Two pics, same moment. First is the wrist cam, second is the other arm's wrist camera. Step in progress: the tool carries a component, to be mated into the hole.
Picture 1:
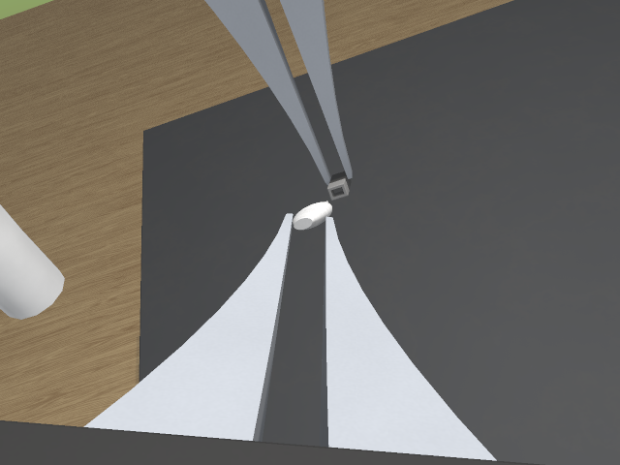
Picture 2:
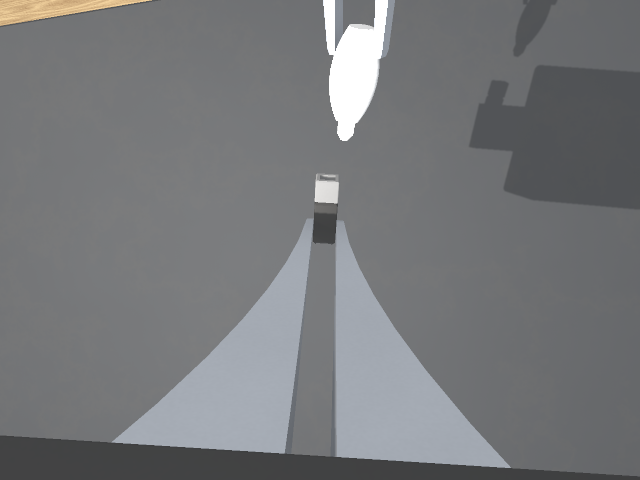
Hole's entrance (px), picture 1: [337, 192]
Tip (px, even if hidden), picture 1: [325, 204]
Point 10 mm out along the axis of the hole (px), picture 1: [335, 199]
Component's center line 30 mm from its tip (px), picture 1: [306, 221]
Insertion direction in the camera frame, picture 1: [0.13, -0.34, 0.93]
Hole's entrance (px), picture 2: [327, 177]
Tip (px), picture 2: [343, 139]
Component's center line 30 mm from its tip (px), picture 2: [359, 41]
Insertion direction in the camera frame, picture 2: [-0.05, 0.83, 0.56]
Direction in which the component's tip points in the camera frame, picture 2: [-0.11, 0.74, 0.67]
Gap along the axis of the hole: 13.0 mm
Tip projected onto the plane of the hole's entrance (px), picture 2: [340, 177]
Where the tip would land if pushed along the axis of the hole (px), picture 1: [328, 195]

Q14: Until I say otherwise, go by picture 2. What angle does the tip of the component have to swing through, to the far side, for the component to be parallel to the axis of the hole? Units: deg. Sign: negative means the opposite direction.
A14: -8

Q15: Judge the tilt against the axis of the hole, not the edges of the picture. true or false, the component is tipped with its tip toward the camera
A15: false

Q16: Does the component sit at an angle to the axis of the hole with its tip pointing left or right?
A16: Left

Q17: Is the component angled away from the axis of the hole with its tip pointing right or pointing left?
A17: Left

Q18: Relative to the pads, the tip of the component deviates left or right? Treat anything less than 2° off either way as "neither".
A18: Left

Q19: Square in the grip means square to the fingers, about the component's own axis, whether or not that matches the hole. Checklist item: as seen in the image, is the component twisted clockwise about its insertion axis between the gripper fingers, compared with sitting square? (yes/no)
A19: No

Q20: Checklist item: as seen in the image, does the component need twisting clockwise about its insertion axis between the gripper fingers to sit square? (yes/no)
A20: Yes

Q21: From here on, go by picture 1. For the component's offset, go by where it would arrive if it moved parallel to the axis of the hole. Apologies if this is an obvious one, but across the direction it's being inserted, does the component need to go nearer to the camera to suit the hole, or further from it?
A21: nearer

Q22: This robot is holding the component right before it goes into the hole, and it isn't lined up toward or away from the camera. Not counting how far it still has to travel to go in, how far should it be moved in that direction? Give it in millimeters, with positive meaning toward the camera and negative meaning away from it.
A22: +2.7 mm
